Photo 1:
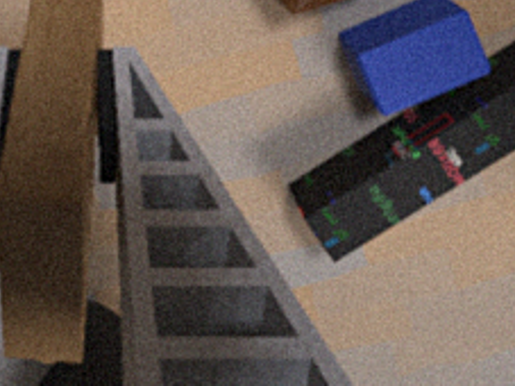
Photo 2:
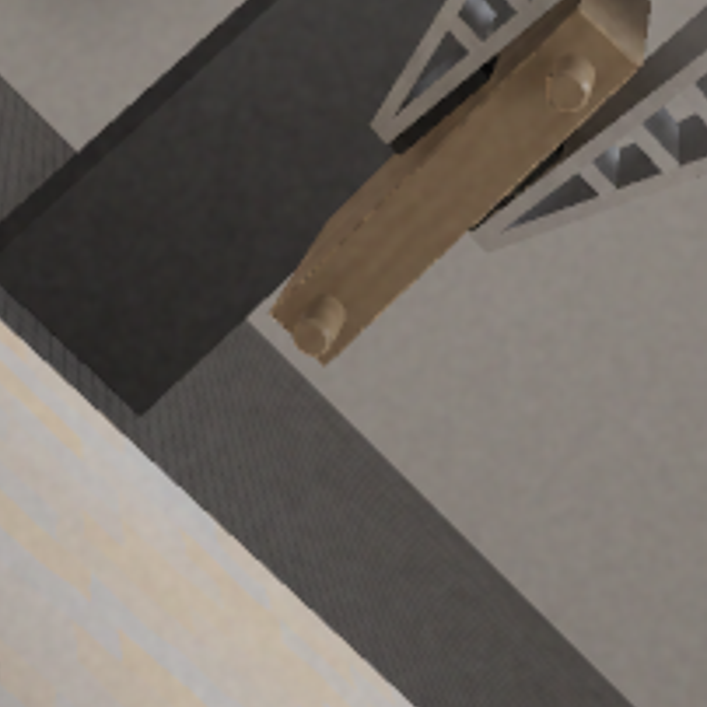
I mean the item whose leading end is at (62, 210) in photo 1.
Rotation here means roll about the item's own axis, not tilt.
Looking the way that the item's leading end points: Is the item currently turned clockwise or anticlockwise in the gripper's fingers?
clockwise

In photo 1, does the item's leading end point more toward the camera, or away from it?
away
